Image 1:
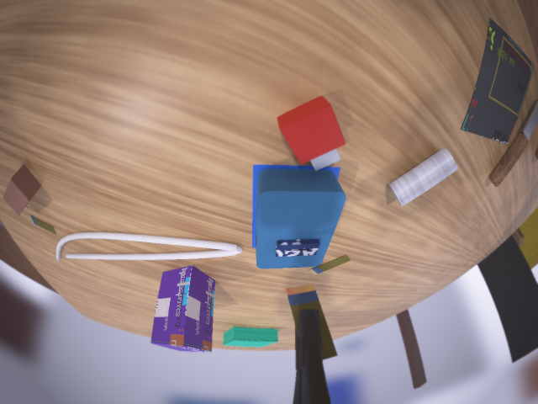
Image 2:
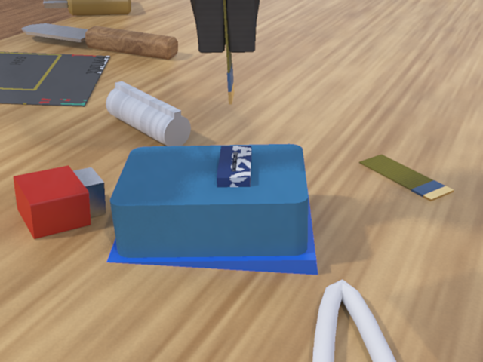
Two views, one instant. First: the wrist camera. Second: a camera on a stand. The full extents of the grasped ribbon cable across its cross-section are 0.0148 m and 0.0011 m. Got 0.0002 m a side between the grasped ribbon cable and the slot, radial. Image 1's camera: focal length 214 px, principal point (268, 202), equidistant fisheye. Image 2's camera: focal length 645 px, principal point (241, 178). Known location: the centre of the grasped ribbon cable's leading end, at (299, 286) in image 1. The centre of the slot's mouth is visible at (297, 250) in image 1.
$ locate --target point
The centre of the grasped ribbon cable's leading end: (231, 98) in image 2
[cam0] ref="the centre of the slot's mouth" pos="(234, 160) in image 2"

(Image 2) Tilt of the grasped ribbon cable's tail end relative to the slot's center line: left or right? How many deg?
left, 1°
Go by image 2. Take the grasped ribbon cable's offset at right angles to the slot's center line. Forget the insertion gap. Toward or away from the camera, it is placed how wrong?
Too much toward the camera
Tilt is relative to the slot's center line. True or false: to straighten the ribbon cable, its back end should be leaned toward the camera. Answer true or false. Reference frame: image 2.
true
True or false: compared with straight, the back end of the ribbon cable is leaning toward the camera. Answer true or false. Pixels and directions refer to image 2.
false
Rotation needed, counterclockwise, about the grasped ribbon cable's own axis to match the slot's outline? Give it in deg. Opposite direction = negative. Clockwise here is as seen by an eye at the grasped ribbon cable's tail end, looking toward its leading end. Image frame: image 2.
0
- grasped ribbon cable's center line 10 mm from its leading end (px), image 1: (304, 303)
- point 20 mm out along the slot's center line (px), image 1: (303, 279)
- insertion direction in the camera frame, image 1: [-0.07, -0.64, 0.77]
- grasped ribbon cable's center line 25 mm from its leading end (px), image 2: (227, 20)
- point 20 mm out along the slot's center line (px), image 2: (232, 106)
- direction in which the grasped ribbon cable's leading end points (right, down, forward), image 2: [0.05, 0.93, 0.36]
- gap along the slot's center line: 24 mm
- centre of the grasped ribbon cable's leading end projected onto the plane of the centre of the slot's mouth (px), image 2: (234, 164)
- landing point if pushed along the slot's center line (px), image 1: (293, 250)
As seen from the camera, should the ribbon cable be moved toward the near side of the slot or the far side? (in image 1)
far
